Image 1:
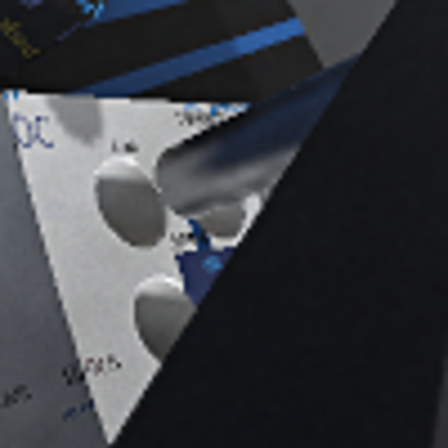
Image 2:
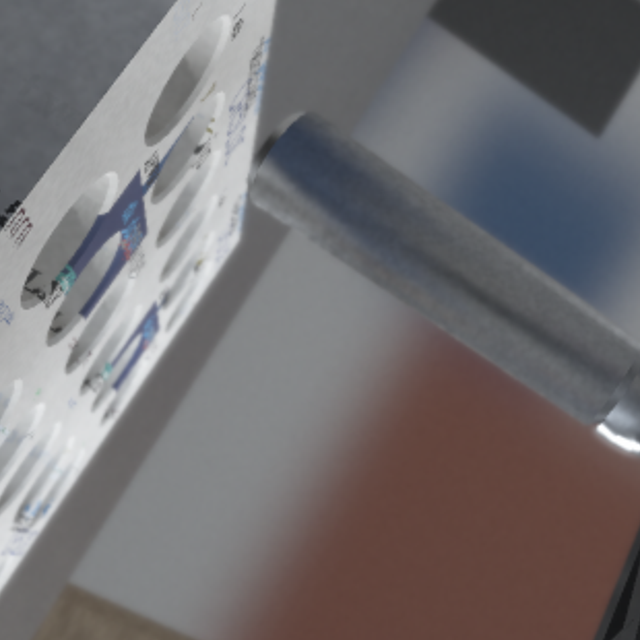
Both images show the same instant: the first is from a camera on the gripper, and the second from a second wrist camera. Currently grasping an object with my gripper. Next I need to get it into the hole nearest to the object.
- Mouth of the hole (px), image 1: (132, 201)
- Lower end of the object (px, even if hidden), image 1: (180, 184)
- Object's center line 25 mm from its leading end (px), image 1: (303, 127)
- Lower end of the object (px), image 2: (274, 150)
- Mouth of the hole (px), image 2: (188, 81)
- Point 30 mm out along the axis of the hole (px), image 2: (472, 262)
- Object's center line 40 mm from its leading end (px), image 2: (618, 386)
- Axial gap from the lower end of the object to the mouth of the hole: 9.0 mm
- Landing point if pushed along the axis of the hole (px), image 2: (182, 92)
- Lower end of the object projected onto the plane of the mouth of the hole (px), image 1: (138, 207)
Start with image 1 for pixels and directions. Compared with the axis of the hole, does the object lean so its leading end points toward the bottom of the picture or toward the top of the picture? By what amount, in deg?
Up, 3°
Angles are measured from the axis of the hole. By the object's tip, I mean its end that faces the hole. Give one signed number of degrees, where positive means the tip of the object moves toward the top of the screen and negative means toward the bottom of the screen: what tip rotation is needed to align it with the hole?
-3
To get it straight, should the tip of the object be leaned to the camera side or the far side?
Lean it 8° to the camera side.
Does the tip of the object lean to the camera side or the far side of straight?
It leans to the far side, by 8°.
